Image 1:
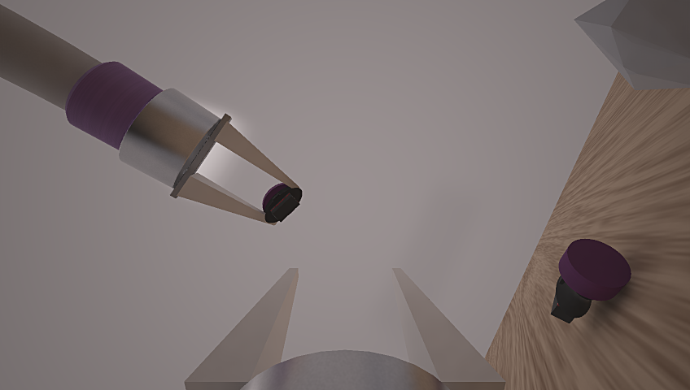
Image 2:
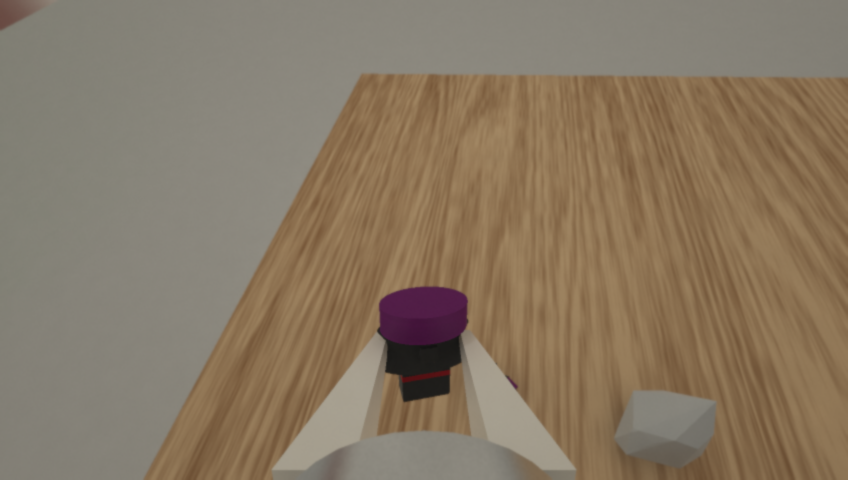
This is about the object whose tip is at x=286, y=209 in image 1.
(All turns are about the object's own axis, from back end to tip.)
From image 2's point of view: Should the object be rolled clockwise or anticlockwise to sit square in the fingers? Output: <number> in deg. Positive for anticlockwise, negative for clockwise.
-14
